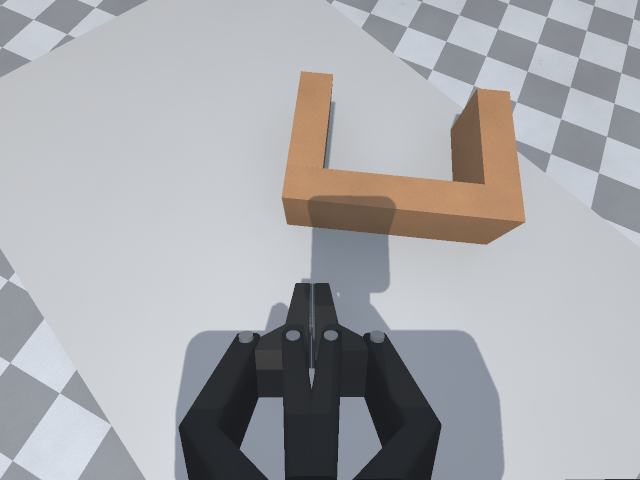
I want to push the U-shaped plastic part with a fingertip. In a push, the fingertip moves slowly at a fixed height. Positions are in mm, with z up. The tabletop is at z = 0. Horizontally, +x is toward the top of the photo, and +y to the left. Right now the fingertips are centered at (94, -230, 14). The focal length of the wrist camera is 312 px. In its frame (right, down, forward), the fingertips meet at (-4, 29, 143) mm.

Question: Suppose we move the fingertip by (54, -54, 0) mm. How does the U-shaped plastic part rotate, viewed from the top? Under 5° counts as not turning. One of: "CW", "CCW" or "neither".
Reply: CCW
